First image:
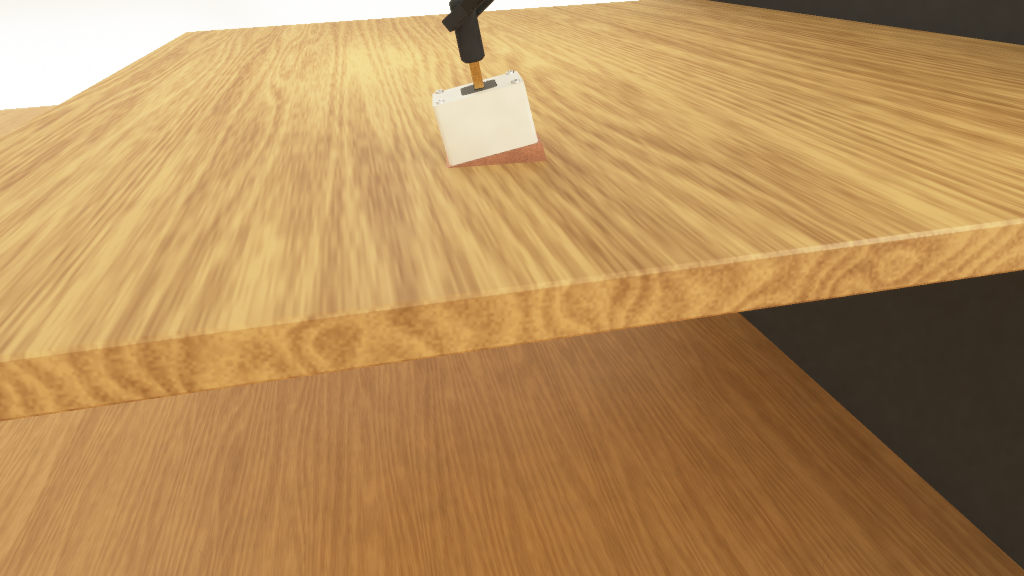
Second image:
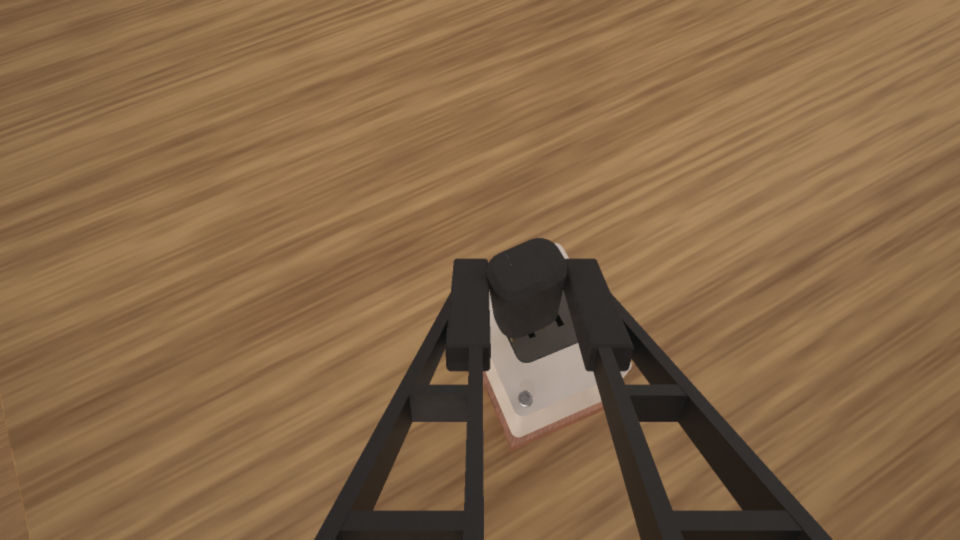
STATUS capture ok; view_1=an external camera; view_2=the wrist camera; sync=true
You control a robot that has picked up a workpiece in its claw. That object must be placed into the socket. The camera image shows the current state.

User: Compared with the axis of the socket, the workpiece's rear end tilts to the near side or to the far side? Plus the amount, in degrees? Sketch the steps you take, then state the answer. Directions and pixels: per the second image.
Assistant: If it were straight, the workpiece would be seen about 23° from end-on
It's seen about 18° from end-on
Its rear end leans 23 - 18 = 5° to the near side, so its leading end points to the far side
So: near side, 5 degrees

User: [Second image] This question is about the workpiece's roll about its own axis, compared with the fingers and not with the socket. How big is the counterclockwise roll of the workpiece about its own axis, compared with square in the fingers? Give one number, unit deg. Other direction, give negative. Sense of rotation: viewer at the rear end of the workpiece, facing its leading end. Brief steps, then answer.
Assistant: Across its leading end, its midline runs from (509, 336) to (541, 322)
Square in the fingers, that would run from (507, 329) to (543, 329)
So it's rolled about 24° counterclockwise
So: 24

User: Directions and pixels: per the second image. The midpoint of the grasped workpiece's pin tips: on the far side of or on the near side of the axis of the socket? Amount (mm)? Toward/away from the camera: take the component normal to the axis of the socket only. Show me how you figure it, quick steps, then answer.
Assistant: The second image: leading end at (525, 329), socket at (543, 323)
The first image: leading end at (478, 86), socket at (478, 87)
Let g be the gap along the axis, d the offset away from the second image's camera, and s the offset to the right in the second image
s ≈ -6.6 mm
In the second image it looks -3.8 mm out along the axis: 0.4 g + 0.91 d + 0.04 s = -3.8
In the first image it looks 0.7 mm out along the axis: 0.98 g + 0.1 d + 0.15 s = 0.7
Solving: g = 2.2 mm, d = -4.9 mm
So: near side, 4.9 mm

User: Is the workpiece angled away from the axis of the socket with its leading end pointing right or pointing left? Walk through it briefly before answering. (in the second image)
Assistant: Leading end at (525, 329)
50 mm back along its center line: (526, 277)
If it were straight, that would be at (533, 265)
The difference has a component of 5.1 px left
At about 3.36 px/mm, that's 5.1 / 3.36 = 1.5 mm
Its rear end leans asin(1.5 / 50) = 2° that way, so its leading end points right
So: right

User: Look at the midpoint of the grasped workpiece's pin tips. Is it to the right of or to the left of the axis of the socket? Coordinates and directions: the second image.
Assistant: left

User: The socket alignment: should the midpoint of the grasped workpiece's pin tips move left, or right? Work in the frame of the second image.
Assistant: right
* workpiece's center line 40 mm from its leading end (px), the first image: (466, 26)
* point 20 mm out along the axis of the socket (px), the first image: (470, 58)
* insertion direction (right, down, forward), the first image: [0.24, 0.87, 0.43]
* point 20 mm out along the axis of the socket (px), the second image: (547, 302)
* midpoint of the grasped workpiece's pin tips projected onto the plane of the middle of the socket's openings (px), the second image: (525, 331)
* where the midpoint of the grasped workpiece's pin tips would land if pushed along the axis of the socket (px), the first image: (479, 89)

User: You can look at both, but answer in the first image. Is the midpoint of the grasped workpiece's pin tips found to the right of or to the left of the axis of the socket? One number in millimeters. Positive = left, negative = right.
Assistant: -0.3

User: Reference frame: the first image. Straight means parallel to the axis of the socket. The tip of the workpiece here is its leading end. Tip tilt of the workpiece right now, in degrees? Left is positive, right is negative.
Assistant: +3°

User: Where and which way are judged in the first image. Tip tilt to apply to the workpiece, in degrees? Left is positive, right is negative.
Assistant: -3°
